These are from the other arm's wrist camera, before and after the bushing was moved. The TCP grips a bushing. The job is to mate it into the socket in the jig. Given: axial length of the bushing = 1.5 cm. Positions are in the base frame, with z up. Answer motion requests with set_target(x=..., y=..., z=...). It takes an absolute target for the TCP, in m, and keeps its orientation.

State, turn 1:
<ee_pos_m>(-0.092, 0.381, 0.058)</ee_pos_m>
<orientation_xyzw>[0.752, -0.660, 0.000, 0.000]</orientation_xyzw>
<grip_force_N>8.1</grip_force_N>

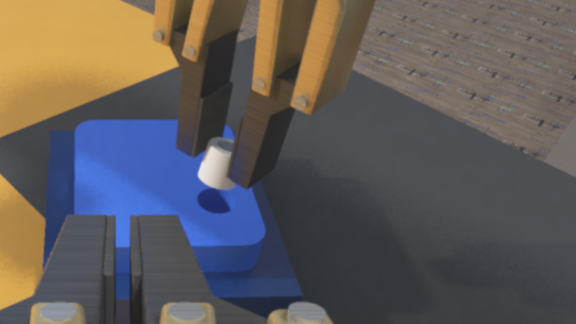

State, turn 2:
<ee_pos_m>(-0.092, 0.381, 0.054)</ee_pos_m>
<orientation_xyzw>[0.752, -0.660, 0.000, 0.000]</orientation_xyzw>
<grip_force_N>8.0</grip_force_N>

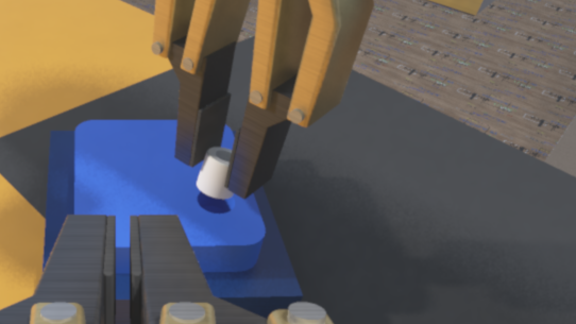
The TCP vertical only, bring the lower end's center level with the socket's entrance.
set_target(x=-0.092, y=0.381, z=0.045)
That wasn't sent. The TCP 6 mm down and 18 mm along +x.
set_target(x=-0.074, y=0.381, z=0.048)
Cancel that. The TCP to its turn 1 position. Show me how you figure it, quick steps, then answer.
Now at (-0.092, 0.381, 0.054)
Move by (0.000, 0.000, 0.004)
x: -0.092 + 0.000 = -0.092
y: 0.381 + 0.000 = 0.381
z: 0.054 + 0.004 = 0.058
Final answer: set_target(x=-0.092, y=0.381, z=0.058)
